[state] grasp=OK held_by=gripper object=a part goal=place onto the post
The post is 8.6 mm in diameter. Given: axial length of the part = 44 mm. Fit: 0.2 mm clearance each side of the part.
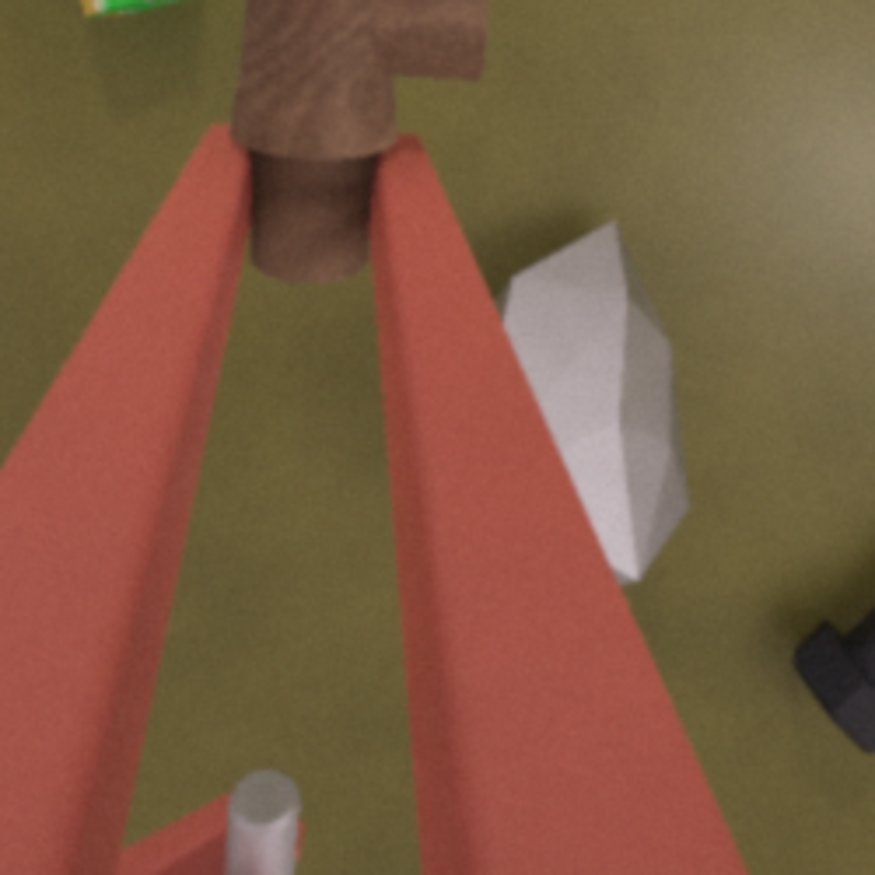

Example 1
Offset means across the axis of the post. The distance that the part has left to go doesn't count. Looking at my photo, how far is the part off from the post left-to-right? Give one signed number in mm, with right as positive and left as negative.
+1.5 mm
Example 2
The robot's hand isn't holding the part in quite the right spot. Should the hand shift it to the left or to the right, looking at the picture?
It should shift it to the left.
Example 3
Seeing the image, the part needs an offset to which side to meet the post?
The left
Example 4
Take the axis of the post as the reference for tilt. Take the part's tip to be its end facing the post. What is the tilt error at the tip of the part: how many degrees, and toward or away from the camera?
2.0° away from the camera
